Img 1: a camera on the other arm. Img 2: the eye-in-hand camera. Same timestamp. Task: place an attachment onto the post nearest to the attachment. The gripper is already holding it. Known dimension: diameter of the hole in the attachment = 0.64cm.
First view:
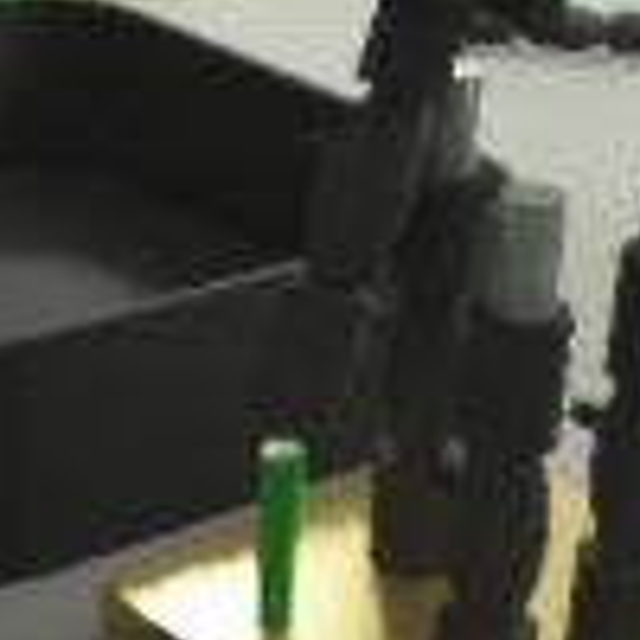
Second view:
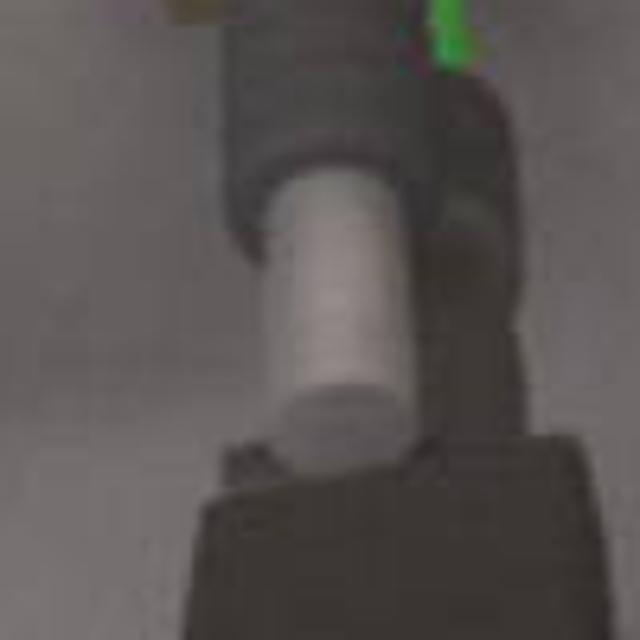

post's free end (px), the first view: [283, 450]
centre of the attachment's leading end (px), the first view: [288, 414]
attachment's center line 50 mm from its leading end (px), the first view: [405, 69]
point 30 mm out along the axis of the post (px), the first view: [294, 253]
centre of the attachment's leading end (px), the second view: [423, 145]
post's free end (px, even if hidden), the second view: [429, 101]
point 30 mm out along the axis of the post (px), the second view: [457, 434]
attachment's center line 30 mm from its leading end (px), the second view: [418, 371]
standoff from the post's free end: 5.3 mm
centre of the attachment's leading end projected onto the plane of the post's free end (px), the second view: [418, 93]
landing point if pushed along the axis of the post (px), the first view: [286, 447]

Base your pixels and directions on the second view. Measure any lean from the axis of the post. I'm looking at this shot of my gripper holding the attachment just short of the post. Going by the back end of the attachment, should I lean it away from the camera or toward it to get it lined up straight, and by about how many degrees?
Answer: Away from the camera, 20°

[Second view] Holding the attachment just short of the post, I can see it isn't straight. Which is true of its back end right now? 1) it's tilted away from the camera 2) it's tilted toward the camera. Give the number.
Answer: 2

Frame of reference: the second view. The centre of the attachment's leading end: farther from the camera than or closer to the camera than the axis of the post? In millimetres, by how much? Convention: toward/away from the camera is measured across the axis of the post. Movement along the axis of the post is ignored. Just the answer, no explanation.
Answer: closer, 1.0 mm

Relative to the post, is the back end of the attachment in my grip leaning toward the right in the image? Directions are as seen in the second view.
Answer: No

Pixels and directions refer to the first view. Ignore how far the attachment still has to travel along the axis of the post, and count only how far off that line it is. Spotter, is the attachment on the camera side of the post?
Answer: No

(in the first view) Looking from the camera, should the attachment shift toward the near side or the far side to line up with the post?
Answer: Near side
